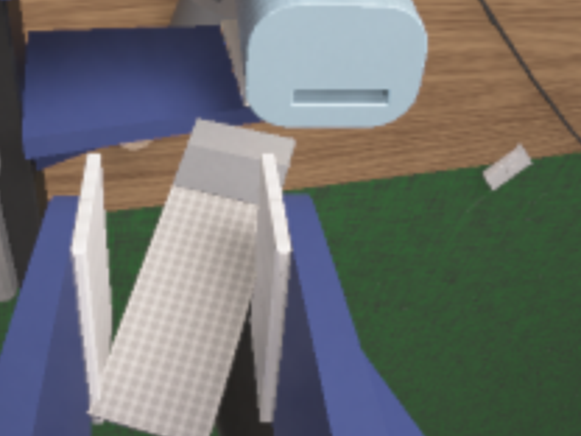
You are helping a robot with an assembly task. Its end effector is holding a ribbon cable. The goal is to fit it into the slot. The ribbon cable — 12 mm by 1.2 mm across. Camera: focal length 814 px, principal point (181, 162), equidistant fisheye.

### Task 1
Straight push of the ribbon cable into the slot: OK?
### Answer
No. Tilt the ribbon cable's back end 20° right and 9° closer to the camera, pivoting on its leading end. Move the ribbon cable 12.8 mm right and 7.3 mm farther from the camera. Then slide it straight in.
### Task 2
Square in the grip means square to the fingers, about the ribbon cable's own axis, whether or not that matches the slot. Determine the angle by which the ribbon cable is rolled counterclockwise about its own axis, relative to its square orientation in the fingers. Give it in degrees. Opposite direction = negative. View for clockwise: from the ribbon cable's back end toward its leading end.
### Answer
2
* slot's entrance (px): (341, 97)
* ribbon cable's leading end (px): (245, 131)
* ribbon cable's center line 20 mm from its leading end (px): (198, 274)
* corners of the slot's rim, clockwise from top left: (294, 90), (389, 91), (386, 105), (293, 104)
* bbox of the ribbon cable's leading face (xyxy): [197, 118, 295, 145]
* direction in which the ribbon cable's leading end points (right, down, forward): [0.29, -0.78, 0.56]
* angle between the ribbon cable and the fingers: 28°
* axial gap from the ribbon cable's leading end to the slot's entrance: 12.6 mm
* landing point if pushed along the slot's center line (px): (239, 72)
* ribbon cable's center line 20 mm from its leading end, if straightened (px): (257, 255)
